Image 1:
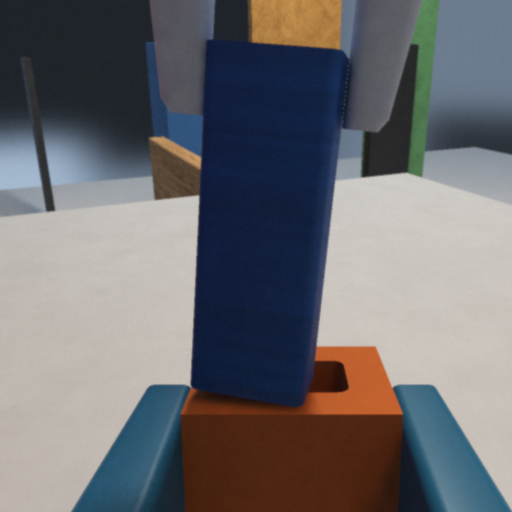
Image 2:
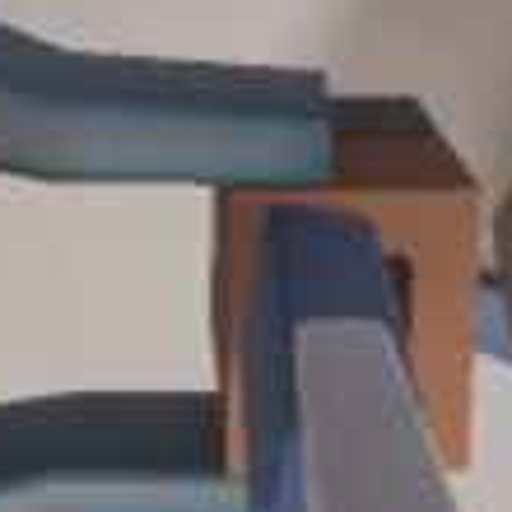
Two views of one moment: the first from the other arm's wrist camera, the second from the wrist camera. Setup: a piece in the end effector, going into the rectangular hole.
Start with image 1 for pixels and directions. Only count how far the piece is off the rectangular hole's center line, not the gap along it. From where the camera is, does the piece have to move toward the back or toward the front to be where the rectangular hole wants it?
back
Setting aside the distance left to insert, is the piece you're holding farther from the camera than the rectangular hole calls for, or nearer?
Nearer
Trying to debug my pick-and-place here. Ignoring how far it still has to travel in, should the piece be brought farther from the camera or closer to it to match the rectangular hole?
Farther
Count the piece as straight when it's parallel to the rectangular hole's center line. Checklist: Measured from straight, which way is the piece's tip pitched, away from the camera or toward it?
The tip is pitched 2° away from the camera.
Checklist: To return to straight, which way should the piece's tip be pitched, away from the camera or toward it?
The tip should be pitched 2° toward the camera.
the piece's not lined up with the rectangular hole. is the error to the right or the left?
to the left
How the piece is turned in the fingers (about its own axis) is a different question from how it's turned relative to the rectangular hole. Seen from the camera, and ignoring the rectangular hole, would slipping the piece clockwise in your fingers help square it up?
No
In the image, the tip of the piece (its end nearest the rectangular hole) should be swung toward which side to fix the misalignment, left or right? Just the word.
right
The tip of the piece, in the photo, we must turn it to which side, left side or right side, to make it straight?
right
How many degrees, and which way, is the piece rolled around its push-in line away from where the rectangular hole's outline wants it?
11° clockwise.
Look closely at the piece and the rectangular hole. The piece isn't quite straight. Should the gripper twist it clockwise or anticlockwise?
anticlockwise
